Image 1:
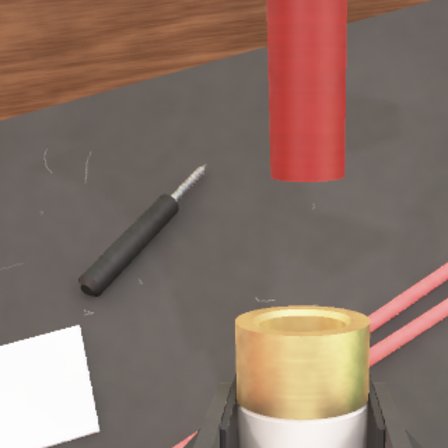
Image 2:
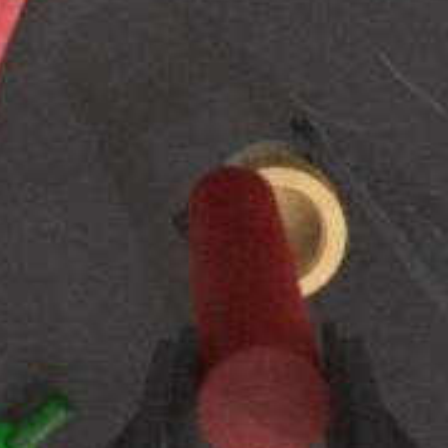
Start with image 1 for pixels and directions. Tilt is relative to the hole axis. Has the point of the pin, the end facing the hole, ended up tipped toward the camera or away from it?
Away from it

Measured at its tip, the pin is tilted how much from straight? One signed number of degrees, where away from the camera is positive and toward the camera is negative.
+6°

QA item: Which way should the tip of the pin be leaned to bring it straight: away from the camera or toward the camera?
The tip should be leaned 6° toward the camera.

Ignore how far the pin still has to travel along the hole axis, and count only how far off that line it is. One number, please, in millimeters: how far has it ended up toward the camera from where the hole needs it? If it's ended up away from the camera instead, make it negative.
-11 mm

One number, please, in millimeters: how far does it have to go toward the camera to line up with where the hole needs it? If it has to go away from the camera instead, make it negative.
+11 mm

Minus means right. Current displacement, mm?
-1 mm

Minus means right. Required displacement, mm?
1 mm

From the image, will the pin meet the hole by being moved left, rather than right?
Yes
